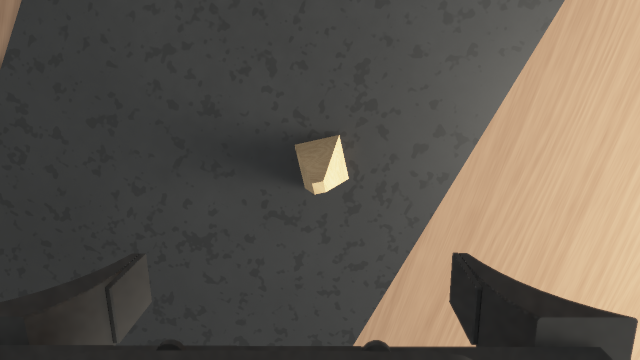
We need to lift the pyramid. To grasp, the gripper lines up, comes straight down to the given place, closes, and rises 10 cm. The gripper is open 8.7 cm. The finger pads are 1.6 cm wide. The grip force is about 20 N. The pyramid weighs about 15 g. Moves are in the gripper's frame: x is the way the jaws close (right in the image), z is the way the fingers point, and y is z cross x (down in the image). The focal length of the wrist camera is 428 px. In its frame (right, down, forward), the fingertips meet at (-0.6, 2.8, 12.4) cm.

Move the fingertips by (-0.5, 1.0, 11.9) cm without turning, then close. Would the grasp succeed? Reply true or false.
true
